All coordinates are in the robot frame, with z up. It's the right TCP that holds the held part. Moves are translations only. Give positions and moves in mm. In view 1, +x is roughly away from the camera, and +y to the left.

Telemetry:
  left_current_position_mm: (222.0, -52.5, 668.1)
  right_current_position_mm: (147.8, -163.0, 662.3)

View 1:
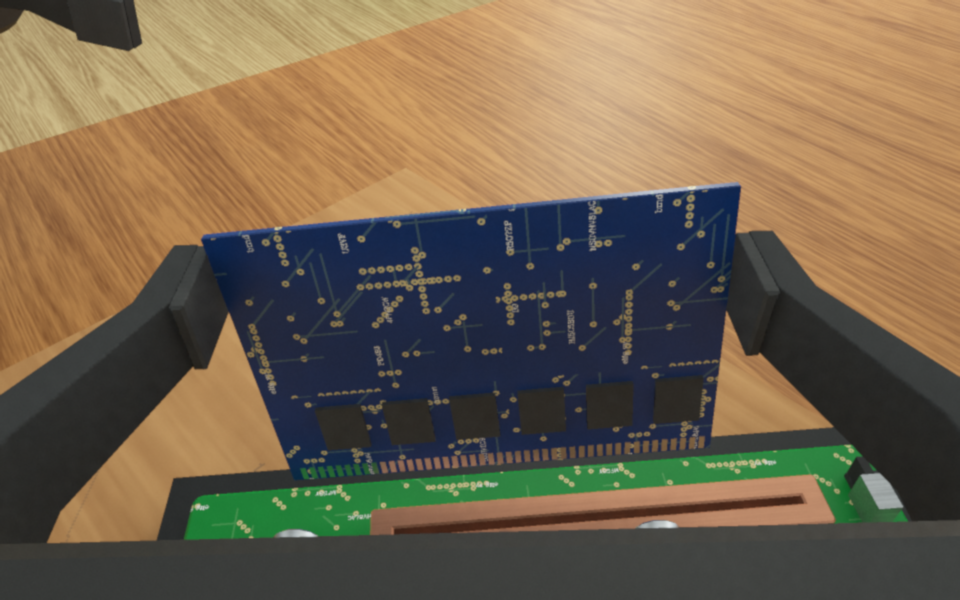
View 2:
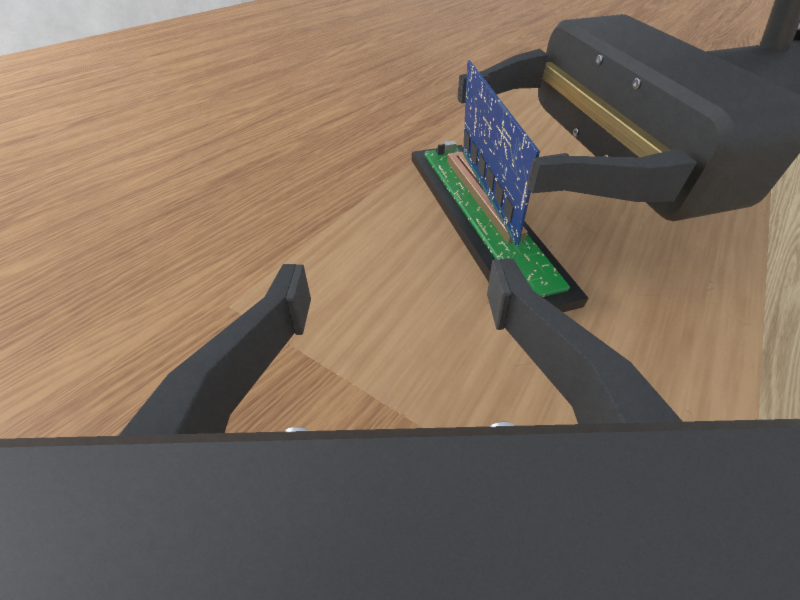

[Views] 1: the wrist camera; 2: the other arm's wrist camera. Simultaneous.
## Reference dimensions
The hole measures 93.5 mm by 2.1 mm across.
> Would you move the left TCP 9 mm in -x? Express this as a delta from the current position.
(-9.0, 0.0, 0.0)
